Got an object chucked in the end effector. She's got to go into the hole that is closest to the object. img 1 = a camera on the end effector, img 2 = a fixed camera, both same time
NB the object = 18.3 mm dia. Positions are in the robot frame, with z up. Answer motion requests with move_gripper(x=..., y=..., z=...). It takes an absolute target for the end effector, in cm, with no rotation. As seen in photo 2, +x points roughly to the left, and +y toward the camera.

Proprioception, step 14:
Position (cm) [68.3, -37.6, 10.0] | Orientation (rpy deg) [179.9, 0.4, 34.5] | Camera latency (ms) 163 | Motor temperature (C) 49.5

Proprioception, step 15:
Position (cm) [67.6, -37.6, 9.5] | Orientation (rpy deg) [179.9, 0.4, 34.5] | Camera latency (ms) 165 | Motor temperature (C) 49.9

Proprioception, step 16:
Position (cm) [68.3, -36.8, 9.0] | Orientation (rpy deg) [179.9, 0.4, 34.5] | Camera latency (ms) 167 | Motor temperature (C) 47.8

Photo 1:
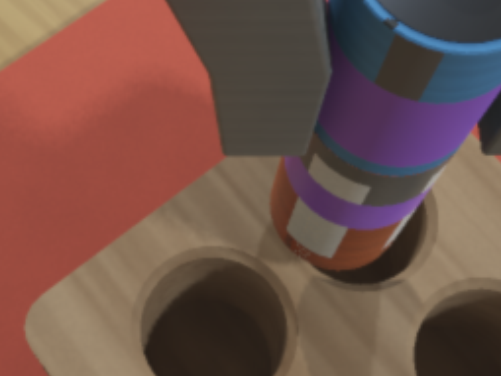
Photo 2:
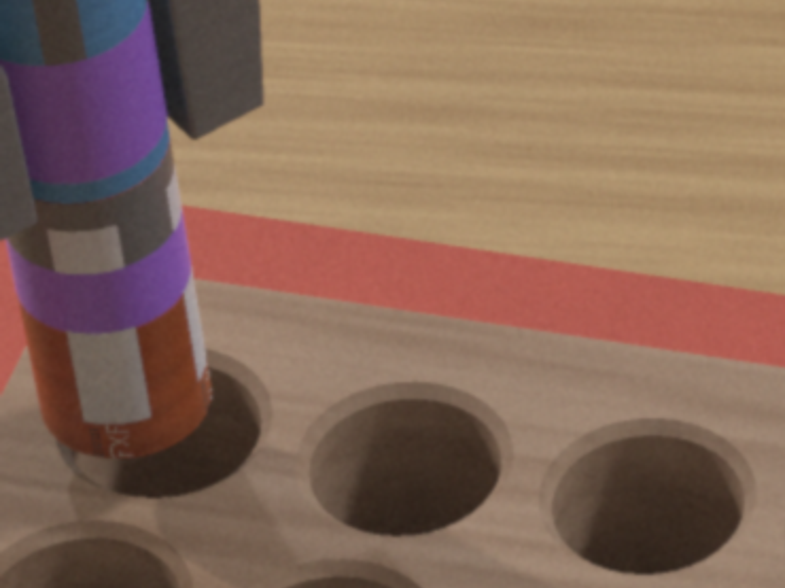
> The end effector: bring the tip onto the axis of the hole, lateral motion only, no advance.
move_gripper(x=68.0, y=-37.2, z=9.0)
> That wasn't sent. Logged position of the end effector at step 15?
[67.6, -37.6, 9.5]
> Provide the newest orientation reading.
[179.9, 0.4, 34.5]
